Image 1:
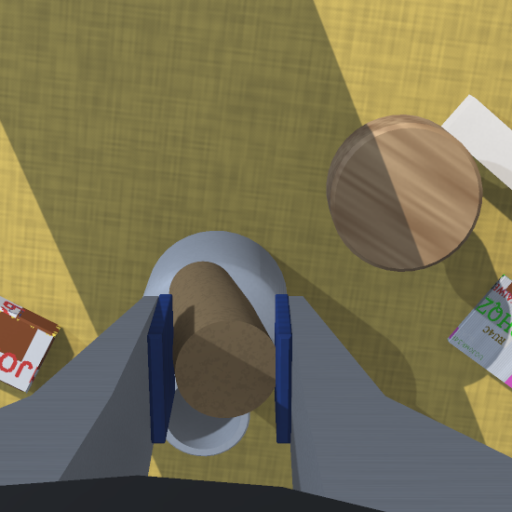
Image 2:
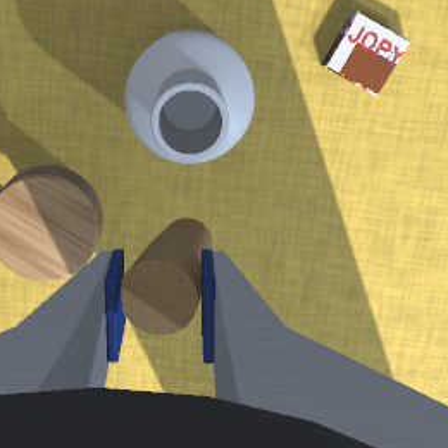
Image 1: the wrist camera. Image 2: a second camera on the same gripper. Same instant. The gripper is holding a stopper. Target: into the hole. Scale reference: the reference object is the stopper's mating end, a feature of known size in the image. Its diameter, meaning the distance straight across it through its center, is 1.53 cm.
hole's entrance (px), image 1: (202, 415)
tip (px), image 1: (201, 292)
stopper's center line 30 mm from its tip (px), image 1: (221, 351)
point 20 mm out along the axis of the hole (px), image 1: (197, 462)
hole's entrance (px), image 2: (190, 122)
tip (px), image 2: (187, 242)
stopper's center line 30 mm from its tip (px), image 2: (164, 285)
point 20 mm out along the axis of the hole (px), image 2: (190, 136)
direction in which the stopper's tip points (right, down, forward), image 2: [0.17, -0.31, 0.94]
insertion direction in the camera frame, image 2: [0.01, -0.31, 0.95]
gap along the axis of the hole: 6.3 mm
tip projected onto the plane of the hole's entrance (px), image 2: (187, 234)
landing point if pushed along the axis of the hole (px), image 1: (203, 282)
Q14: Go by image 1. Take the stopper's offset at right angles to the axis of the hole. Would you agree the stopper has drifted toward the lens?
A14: Yes
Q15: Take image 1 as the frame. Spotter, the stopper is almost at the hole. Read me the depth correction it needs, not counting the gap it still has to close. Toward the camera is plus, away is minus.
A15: -28.3 mm
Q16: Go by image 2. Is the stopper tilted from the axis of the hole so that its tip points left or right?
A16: right
